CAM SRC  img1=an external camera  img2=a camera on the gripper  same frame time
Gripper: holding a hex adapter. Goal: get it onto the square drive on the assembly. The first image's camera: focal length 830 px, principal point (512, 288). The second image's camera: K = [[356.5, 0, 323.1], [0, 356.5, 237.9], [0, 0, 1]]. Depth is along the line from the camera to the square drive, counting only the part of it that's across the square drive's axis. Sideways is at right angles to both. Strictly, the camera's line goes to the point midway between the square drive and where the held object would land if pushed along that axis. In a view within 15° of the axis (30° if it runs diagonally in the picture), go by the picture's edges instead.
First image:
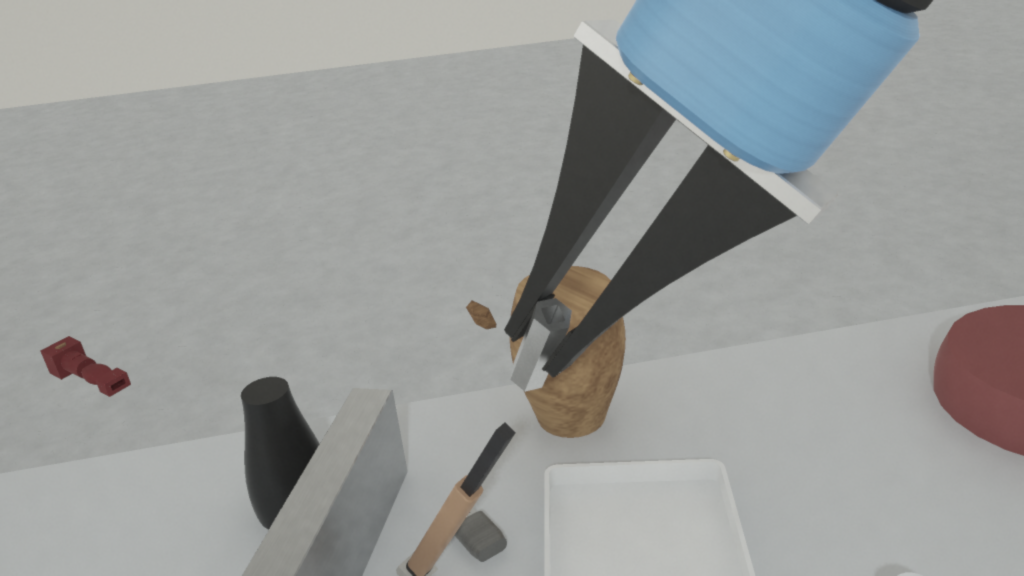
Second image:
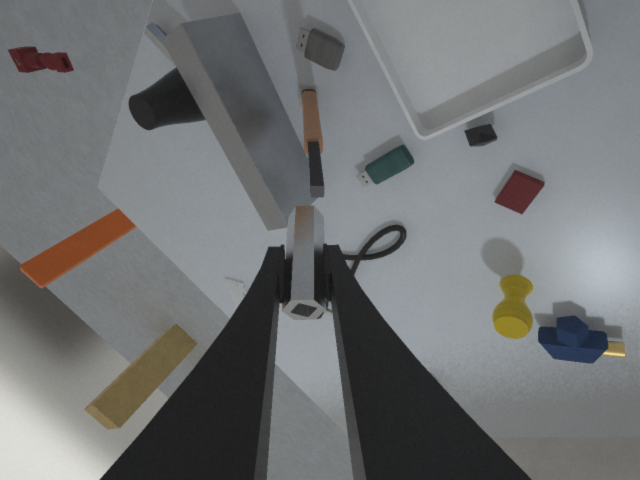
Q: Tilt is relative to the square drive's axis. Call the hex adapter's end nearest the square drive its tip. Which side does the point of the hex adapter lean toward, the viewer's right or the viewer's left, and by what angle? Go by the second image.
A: The viewer's right, 3°

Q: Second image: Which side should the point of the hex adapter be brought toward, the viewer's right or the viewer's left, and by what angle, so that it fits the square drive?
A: The viewer's left, 3°

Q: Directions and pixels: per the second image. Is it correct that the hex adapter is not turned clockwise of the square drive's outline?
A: No

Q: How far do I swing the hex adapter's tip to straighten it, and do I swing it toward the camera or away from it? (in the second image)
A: 9°, away from the camera

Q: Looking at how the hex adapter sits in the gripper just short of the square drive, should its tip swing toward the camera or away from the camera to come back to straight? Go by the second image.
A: Its tip should swing 9° away from the camera.

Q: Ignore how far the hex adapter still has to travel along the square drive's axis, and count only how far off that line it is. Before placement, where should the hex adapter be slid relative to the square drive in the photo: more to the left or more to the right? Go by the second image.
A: It should be slid more to the right.

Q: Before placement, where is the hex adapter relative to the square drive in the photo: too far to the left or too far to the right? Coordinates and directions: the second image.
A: It's too far to the left.

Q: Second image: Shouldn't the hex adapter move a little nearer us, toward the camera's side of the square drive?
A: No

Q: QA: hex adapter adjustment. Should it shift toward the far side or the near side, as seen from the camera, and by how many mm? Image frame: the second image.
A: Far side, 5.9 mm
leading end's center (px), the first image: (527, 375)
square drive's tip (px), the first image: (505, 431)
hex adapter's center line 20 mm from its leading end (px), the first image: (538, 349)
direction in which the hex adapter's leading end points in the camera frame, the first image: [-0.19, 0.57, 0.80]
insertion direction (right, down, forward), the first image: [-0.33, 0.62, 0.71]
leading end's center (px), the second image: (306, 216)
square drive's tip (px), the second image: (317, 191)
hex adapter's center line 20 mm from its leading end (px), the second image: (305, 255)
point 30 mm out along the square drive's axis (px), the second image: (321, 230)
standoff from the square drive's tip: 28.0 mm
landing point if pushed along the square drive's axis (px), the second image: (304, 181)
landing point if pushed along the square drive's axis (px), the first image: (503, 413)
